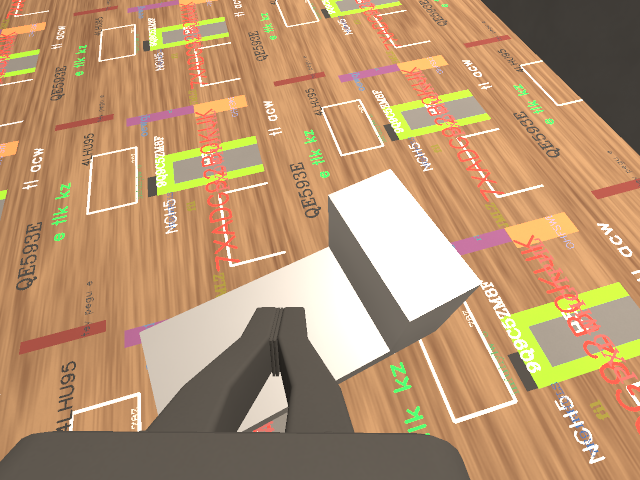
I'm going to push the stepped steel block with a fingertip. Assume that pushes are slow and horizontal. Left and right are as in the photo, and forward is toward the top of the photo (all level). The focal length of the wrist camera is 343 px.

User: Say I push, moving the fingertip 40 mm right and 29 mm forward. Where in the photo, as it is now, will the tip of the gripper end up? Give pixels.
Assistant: (384, 251)

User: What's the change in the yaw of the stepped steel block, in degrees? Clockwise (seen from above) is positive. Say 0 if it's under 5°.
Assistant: 0

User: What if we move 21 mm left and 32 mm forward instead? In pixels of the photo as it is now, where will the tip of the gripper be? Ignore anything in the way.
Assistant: (234, 245)
